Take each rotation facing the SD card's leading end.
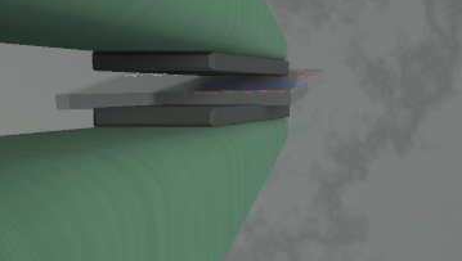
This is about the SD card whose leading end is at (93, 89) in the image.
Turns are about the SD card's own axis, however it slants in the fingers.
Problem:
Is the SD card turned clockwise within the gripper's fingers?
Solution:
yes
